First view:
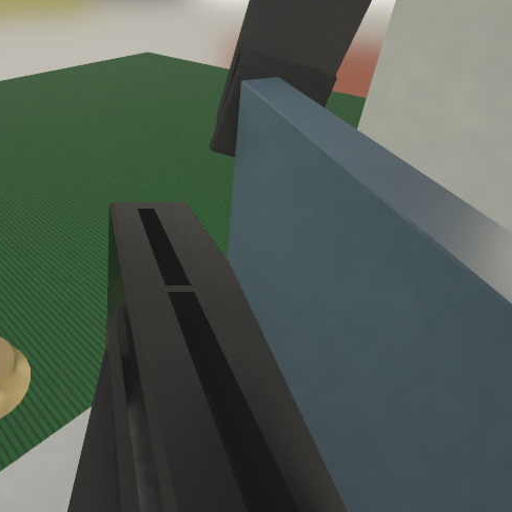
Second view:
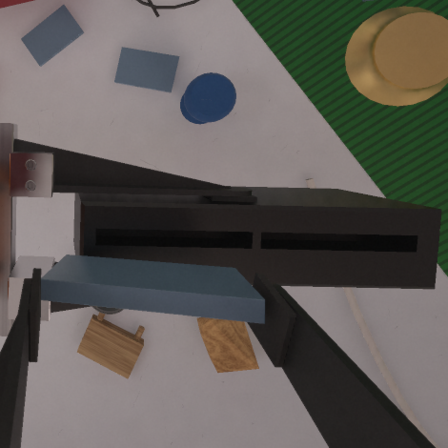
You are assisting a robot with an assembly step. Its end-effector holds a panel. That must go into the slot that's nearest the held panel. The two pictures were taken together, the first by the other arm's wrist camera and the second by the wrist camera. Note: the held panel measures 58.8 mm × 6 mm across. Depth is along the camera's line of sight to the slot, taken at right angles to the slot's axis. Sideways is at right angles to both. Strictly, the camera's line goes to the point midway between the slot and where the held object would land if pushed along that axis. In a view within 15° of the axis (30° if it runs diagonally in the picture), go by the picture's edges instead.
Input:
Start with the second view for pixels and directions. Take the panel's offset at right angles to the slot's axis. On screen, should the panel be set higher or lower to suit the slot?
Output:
higher

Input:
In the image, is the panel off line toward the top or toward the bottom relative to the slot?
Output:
Toward the bottom

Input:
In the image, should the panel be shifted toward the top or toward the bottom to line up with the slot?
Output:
Toward the top

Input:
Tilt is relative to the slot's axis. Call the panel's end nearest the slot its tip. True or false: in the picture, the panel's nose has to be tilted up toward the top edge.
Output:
True

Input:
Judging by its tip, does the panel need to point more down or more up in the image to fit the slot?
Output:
up

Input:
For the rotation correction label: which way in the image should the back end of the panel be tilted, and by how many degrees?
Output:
Right, 12.7°

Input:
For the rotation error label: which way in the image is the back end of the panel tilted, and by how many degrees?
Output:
Left, 12.7°

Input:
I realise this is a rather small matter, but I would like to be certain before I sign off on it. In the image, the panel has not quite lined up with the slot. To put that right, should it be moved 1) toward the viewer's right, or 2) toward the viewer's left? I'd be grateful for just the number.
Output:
1

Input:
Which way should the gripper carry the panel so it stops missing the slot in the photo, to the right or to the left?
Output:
It should carry it to the right.
